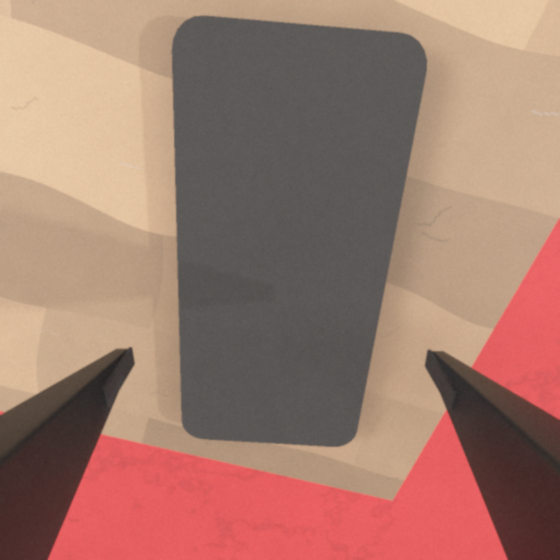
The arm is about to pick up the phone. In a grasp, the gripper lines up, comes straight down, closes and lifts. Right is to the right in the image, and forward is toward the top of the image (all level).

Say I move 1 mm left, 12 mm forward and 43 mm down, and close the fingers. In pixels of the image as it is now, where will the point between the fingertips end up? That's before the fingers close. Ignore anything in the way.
(277, 264)

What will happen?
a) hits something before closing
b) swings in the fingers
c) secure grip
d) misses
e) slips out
c
